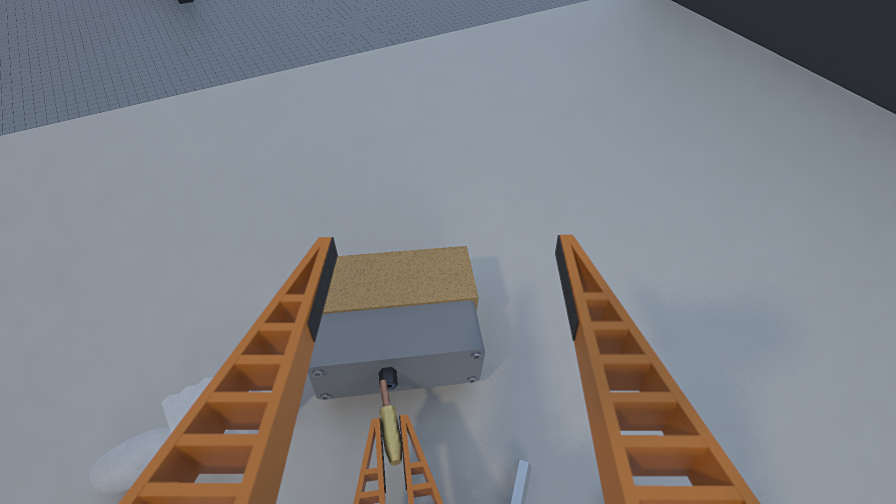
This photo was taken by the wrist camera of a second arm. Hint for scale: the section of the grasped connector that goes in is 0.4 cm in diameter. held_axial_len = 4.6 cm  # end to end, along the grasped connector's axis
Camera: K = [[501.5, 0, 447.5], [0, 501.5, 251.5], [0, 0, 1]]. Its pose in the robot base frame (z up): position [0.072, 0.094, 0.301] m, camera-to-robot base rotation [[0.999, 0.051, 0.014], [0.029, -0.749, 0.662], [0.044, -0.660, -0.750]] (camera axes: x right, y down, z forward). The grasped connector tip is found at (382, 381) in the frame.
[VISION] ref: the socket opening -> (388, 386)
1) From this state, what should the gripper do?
Swing the grasped connector's rear end 5° left and 5° to the far side, pivoting on its tip. Move the grasped connector 3.1 mm right and 7.5 mm to the far side. Then push it straight in.

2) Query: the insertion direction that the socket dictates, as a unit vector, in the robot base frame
[-0.17, 0.98, 0.00]

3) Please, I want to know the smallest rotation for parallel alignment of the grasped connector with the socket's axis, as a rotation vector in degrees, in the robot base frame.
[5, 1, -5]

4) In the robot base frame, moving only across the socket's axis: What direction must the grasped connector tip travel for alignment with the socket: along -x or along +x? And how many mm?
+x, 2.9 mm

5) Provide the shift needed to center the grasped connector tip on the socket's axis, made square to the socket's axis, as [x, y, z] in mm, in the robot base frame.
[2.9, 0.5, -7.6]

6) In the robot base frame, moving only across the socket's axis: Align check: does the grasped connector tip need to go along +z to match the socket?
no

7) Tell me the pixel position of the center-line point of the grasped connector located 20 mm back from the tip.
(388, 413)

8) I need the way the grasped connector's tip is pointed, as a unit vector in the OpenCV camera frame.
[-0.23, -0.67, 0.70]

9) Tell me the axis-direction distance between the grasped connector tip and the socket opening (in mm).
0.3 mm

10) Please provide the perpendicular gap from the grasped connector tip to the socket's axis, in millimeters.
8.1 mm
